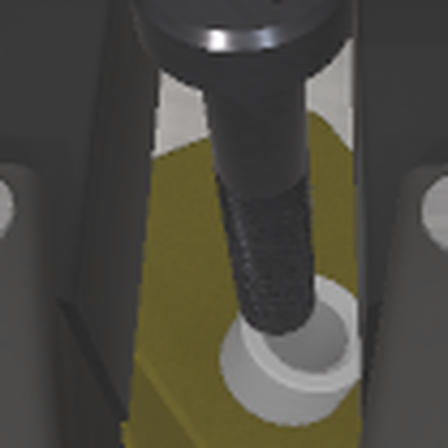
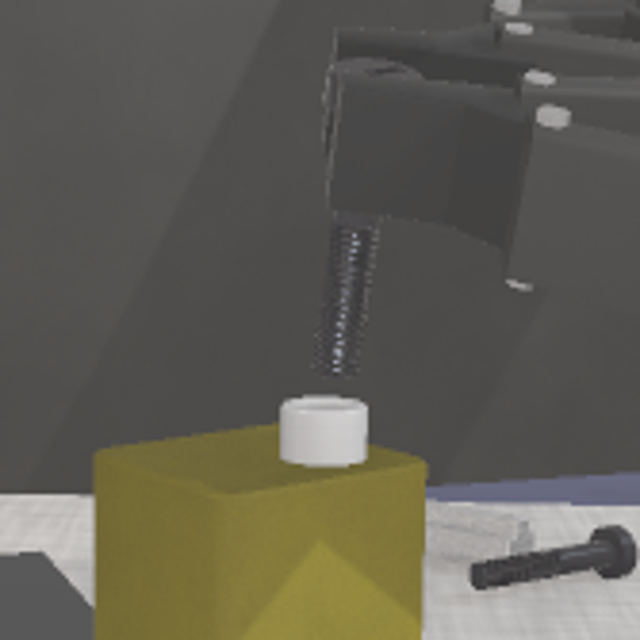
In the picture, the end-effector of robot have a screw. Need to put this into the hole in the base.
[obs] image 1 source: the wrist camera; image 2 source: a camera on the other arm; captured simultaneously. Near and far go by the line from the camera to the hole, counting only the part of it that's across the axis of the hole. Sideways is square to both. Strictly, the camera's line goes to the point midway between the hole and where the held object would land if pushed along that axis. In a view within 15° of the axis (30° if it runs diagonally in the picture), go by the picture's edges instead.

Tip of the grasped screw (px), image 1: (277, 302)
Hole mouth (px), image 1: (309, 329)
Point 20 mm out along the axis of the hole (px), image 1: (372, 231)
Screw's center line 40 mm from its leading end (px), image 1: (251, 67)
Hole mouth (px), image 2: (324, 404)
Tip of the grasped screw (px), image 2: (335, 369)
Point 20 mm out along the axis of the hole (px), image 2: (325, 289)
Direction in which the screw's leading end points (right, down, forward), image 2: [-0.08, 0.87, 0.49]
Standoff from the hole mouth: 7.2 mm
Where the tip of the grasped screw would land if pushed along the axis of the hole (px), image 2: (334, 410)
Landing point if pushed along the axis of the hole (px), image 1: (258, 334)
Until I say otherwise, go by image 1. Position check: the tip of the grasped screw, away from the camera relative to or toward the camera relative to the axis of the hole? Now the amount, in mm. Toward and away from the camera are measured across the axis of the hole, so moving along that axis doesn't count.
Toward, 4.0 mm
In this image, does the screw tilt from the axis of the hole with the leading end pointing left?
No
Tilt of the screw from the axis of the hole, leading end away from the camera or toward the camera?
Away
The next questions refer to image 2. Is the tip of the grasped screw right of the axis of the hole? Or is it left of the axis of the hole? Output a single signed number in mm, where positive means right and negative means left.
1.9
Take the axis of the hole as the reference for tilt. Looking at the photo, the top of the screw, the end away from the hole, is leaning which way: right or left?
right
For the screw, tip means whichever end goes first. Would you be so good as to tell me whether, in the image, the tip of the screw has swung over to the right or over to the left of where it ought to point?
It has swung 6° over to the left.
